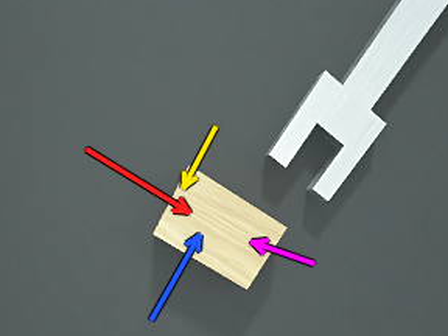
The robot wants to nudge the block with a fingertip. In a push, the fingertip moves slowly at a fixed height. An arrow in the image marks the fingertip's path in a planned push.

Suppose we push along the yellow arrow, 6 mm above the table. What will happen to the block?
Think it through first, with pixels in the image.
The push goes from [215, 127] to [184, 186].
In the image, it goes mostly down.
The center of mass is at [217, 229].
The push's line passes left of the center of mass.
Pushing down, left of the center of mass, turns it counterclockwise.
Answer: It slides, and turns counterclockwise by about 30° (seen from above).
